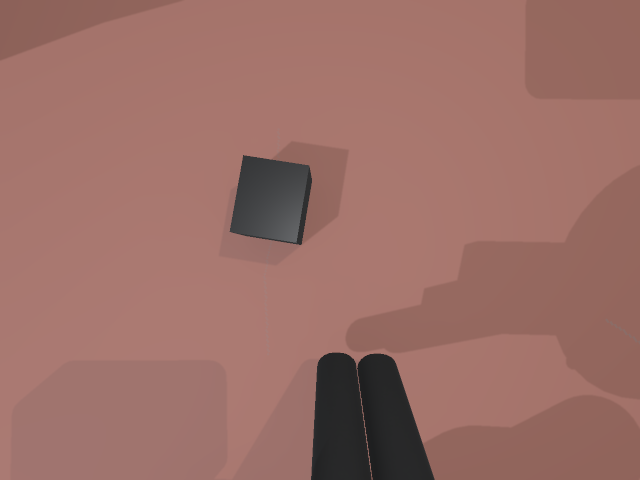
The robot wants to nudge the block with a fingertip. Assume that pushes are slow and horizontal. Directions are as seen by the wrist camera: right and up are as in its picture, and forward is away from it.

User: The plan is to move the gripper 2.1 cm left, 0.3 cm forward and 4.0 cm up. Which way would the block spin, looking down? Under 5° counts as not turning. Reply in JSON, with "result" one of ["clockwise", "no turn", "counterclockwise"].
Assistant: {"result": "no turn"}

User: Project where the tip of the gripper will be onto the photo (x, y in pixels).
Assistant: (291, 236)

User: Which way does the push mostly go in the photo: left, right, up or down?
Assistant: up

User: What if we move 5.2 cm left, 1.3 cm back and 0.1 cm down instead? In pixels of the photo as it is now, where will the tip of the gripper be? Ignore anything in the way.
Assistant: (170, 389)

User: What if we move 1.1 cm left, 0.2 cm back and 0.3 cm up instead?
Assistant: (322, 360)
